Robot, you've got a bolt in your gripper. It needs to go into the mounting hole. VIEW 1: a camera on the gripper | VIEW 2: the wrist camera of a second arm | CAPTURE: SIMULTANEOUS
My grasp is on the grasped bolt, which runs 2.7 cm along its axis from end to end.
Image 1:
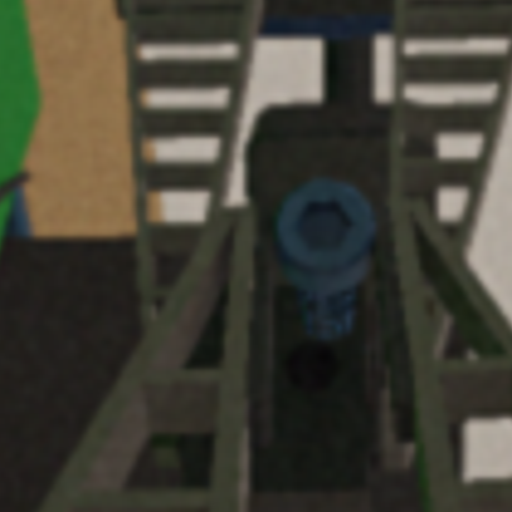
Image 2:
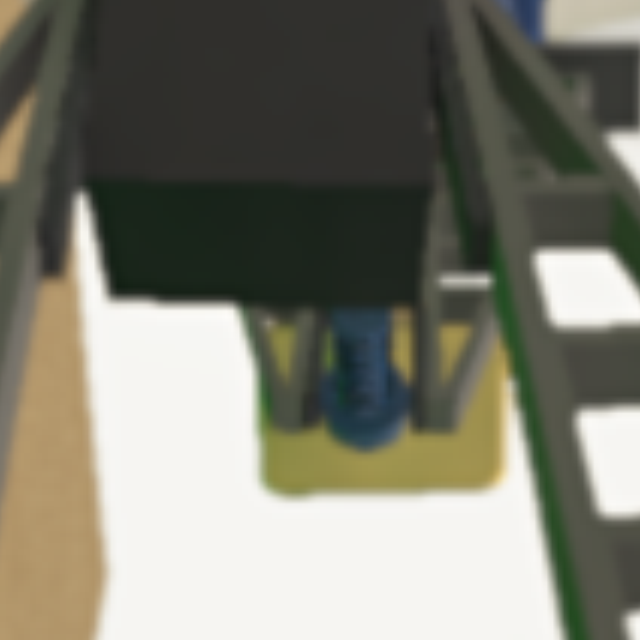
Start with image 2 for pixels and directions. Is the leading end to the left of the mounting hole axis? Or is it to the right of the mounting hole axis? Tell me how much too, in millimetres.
Right, 3.4 mm

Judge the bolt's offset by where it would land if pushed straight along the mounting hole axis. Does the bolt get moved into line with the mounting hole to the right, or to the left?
left

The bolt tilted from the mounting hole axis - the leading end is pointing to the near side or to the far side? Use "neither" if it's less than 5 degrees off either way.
neither

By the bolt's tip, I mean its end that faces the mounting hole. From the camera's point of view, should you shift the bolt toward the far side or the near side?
The near side

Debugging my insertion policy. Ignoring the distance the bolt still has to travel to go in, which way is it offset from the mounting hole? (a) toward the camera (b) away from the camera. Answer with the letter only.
b

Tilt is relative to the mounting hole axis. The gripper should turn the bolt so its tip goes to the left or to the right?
So the tip goes to the right.
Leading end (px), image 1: (327,315)
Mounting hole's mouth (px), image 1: (311,366)
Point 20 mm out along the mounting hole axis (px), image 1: (299,311)
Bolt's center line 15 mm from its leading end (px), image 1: (325,269)
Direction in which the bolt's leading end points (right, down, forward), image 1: [0.03, 0.50, 0.87]
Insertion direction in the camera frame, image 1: [0.07, 0.54, 0.84]
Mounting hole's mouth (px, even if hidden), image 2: (325,182)
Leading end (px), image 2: (361,307)
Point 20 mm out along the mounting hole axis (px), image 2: (323,303)
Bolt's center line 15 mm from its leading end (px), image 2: (363,370)
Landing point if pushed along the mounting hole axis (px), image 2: (370,151)
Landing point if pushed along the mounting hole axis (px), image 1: (339,387)

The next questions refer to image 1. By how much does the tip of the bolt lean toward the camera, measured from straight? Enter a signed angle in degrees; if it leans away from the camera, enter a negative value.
-3.7°

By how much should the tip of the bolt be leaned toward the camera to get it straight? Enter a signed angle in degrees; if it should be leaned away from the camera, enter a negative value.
3.7°
